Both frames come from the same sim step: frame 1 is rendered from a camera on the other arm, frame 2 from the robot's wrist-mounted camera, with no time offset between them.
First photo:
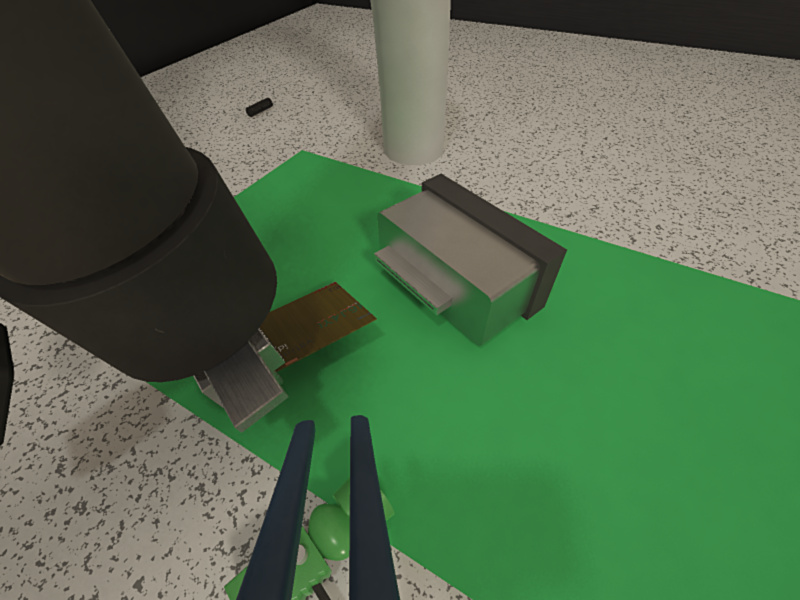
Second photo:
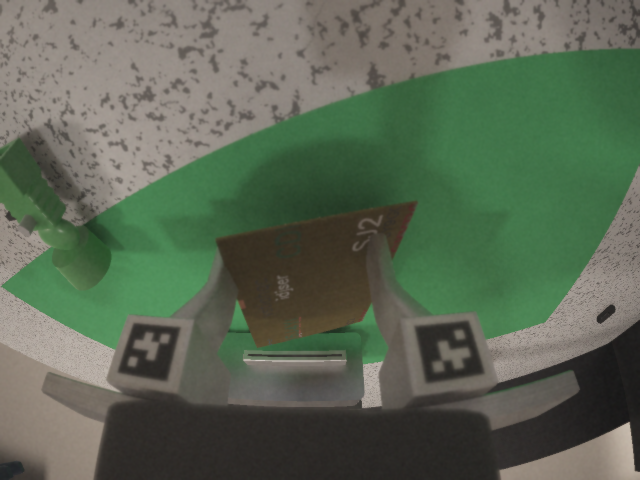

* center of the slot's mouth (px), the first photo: (403, 282)
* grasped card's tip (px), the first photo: (354, 298)
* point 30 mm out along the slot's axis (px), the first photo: (363, 306)
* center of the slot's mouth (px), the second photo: (294, 355)
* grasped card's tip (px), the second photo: (310, 334)
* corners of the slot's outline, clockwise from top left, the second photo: (249, 353), (340, 353), (340, 356), (249, 356)
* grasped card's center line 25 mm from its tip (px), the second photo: (313, 315)
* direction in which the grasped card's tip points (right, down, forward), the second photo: [-0.07, 0.60, 0.80]
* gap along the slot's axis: 29 mm
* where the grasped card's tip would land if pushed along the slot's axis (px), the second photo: (312, 350)
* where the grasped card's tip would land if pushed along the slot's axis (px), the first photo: (392, 276)
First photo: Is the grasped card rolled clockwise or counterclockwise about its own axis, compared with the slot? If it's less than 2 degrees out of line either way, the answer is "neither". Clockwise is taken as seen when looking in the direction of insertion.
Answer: counterclockwise
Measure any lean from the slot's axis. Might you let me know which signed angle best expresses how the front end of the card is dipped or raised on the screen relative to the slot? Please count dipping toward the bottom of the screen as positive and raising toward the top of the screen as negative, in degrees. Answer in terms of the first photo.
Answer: +4°
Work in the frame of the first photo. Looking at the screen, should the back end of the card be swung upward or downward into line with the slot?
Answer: downward
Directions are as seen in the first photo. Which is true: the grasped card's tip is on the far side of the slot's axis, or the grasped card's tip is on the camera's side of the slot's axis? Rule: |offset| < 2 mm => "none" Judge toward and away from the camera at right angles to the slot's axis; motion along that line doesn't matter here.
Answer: far side
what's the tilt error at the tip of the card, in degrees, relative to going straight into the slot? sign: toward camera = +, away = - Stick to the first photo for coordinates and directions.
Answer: +3°
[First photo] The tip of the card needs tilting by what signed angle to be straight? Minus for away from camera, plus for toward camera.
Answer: -3°
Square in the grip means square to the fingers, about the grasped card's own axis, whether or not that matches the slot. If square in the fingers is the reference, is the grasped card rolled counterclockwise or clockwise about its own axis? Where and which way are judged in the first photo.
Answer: counterclockwise
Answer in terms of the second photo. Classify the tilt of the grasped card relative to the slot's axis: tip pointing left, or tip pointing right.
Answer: left
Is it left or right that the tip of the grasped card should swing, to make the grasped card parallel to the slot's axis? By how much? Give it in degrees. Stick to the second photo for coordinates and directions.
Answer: 4 degrees right
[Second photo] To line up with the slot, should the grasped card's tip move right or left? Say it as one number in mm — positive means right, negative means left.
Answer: -11
